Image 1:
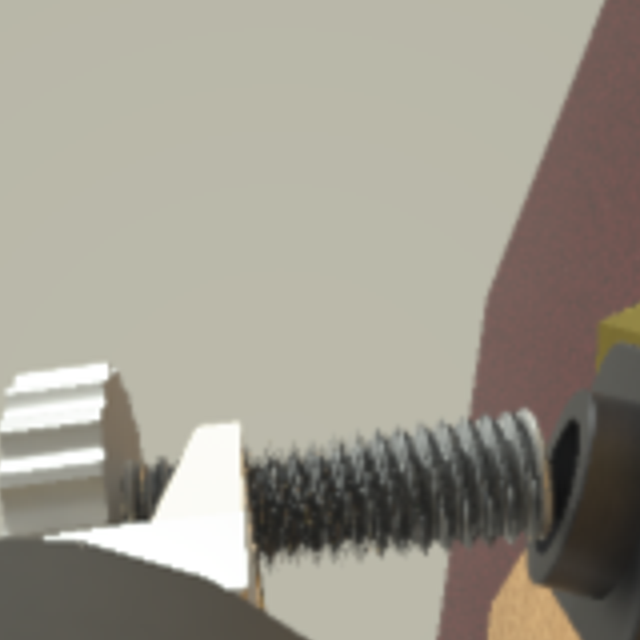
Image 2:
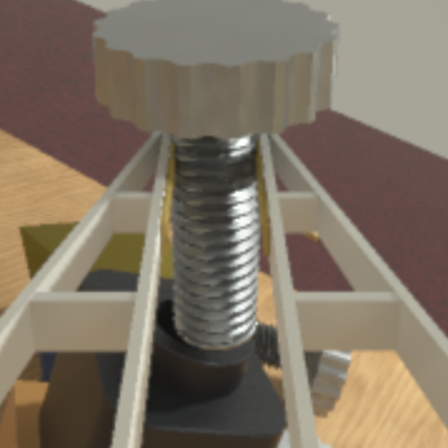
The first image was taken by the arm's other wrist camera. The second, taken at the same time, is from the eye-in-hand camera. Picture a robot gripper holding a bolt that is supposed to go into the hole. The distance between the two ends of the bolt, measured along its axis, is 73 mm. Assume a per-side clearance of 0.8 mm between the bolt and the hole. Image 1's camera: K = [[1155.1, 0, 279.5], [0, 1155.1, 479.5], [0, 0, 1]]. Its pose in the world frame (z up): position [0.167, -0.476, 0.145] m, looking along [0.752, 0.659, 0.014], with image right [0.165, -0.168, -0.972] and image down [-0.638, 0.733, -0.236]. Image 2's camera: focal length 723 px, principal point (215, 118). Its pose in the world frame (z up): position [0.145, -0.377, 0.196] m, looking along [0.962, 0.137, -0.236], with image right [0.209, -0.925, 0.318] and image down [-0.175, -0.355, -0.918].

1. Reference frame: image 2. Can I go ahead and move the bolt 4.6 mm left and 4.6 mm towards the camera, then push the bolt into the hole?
No. That move goes the wrong way. Tilt the bolt's back end 16° right and 13° away from the camera, pivoting on its tip. Shift the bolt 4.6 mm left and 4.6 mm away from the camera. Then push it straight in.
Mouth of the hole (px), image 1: (556, 486)
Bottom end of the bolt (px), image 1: (536, 474)
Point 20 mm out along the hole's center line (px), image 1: (428, 455)
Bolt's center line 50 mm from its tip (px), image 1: (199, 517)
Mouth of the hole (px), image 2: (195, 323)
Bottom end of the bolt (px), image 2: (215, 323)
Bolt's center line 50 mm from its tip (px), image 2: (215, 131)
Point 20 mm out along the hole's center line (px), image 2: (221, 252)
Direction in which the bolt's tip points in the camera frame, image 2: [0.00, 0.91, 0.41]
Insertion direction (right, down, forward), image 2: [-0.32, 0.92, 0.24]
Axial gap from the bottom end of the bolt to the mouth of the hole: 4.6 mm
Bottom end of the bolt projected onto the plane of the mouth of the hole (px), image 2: (209, 340)
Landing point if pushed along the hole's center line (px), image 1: (567, 481)

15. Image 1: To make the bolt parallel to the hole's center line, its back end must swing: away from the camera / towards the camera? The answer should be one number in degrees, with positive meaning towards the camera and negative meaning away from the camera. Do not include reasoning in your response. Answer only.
-1
